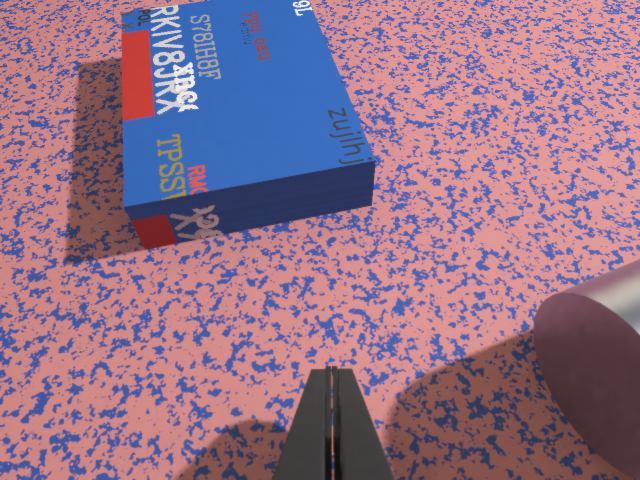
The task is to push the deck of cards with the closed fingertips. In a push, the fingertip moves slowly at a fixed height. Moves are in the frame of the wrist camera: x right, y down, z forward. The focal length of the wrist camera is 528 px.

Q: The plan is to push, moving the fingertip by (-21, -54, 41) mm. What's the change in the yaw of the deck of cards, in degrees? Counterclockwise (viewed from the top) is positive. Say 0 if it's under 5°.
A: 0
